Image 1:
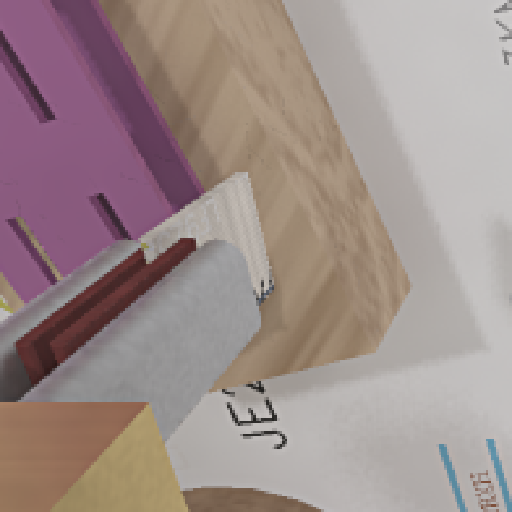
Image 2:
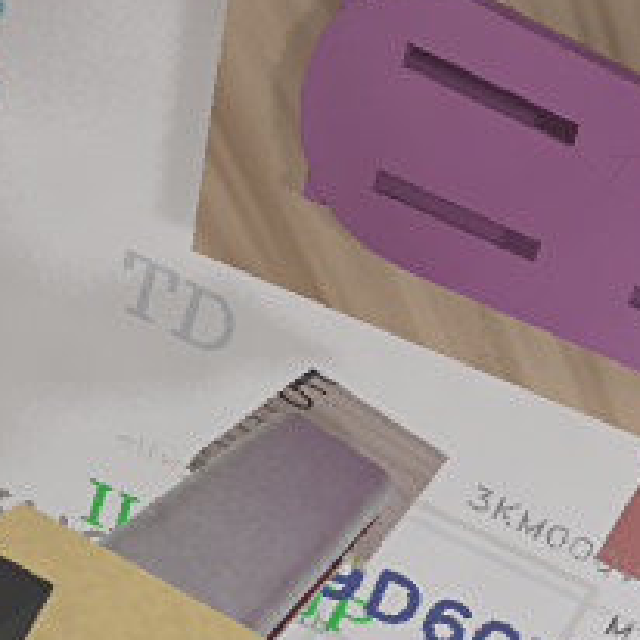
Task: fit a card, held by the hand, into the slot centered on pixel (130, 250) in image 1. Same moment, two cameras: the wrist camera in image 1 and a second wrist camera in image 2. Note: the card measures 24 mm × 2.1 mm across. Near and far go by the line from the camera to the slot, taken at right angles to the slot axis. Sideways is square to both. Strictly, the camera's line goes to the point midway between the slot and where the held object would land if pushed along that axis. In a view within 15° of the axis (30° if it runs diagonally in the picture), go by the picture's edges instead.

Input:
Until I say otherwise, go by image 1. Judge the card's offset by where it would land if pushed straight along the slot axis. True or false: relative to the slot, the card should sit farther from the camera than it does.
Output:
True

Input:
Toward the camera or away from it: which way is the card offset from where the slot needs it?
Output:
Toward

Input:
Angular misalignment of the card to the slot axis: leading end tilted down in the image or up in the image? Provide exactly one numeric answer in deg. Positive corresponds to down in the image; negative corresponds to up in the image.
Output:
1

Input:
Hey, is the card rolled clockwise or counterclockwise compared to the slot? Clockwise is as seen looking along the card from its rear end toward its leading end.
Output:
Clockwise
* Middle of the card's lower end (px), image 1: (256,232)
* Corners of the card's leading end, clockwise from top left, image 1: (236,172), (248,172), (275,288), (264,288)
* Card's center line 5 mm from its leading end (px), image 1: (245,242)
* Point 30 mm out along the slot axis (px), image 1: (31,322)
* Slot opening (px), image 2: (458,216)
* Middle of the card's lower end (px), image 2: (380,417)
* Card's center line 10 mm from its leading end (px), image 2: (353,444)
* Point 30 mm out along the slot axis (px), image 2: (374,265)
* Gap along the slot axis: 9.3 mm
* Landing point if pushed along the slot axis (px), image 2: (403,395)
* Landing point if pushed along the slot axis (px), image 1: (276,214)
